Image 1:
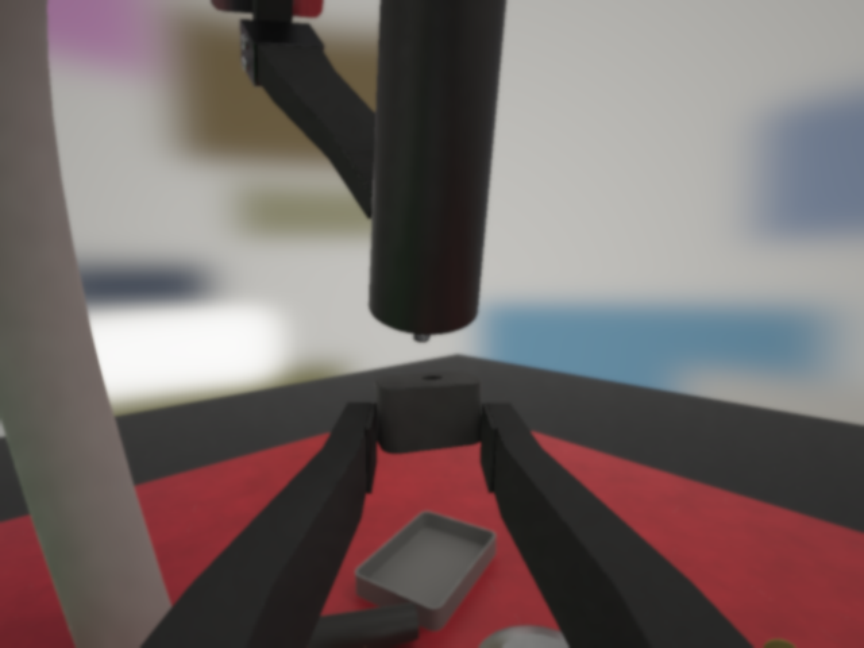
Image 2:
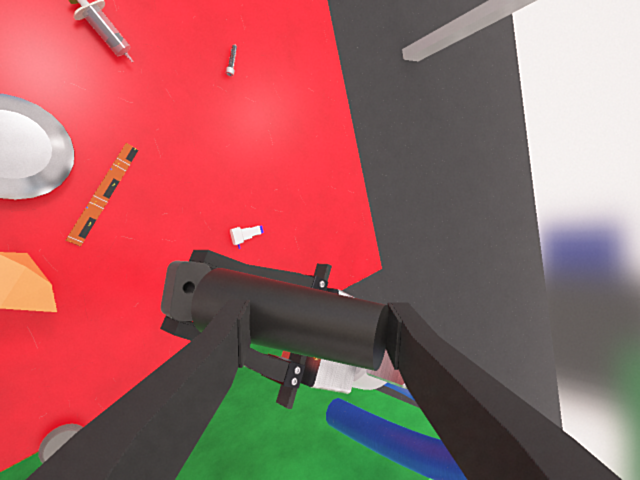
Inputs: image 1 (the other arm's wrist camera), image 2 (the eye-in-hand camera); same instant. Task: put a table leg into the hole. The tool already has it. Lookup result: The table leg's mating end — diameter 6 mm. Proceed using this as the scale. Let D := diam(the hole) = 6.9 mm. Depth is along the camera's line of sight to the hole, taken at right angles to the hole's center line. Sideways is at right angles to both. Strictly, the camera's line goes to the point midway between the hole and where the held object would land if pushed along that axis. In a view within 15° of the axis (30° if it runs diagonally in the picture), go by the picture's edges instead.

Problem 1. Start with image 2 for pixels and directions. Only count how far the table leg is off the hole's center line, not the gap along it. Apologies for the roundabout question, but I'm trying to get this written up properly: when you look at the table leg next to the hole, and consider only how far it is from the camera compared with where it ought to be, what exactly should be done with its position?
Move it closer to the camera

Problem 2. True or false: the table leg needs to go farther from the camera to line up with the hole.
False

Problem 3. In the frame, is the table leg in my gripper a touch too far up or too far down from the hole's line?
down

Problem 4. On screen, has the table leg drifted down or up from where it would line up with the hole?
Down

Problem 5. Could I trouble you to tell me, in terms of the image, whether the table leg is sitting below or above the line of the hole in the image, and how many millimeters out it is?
Below, 3 mm

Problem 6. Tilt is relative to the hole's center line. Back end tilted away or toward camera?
away

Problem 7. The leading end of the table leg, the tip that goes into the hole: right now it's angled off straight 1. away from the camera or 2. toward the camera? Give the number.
2

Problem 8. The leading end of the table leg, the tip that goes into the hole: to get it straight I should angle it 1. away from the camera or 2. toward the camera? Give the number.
1
